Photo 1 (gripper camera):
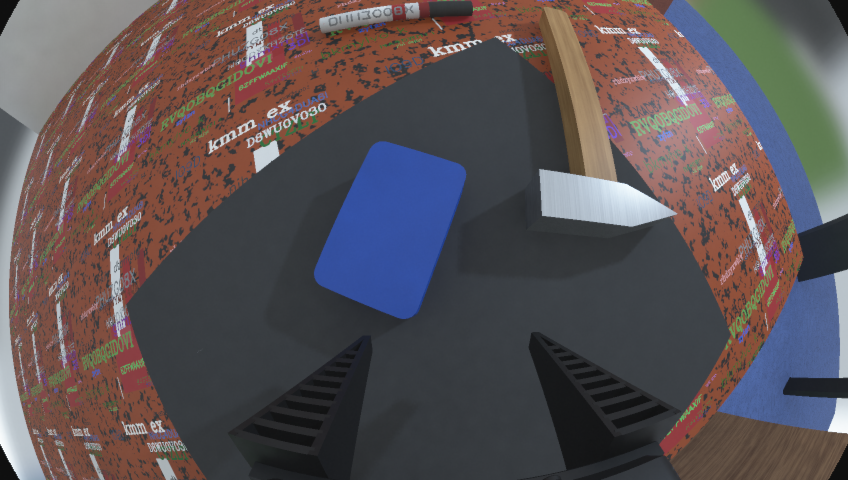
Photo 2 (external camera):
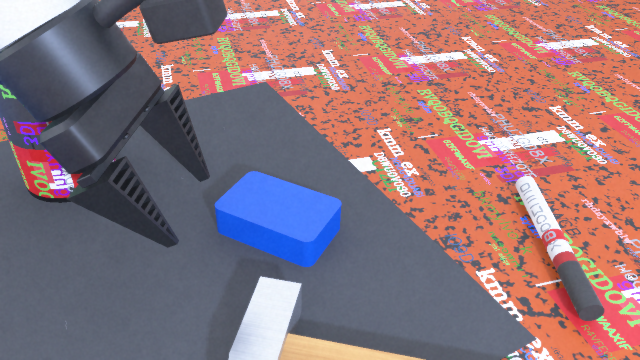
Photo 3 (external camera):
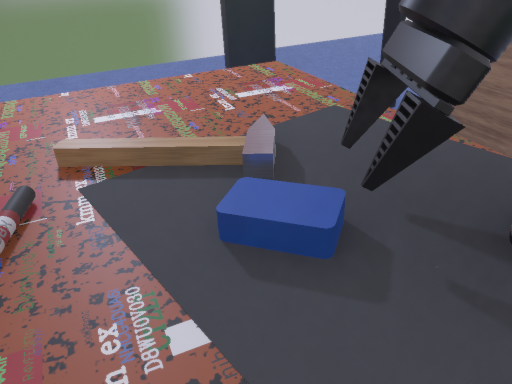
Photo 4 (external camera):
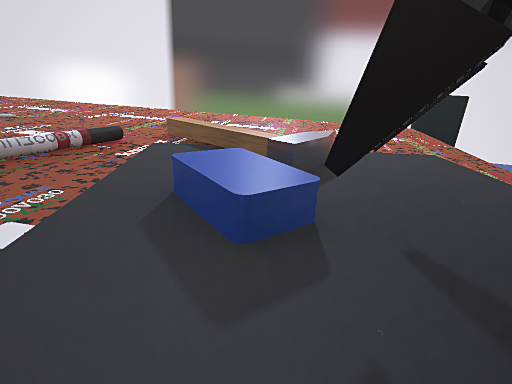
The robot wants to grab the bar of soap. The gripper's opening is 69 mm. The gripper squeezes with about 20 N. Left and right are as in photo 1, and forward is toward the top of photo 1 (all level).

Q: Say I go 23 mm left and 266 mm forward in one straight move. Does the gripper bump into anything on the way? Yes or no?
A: No
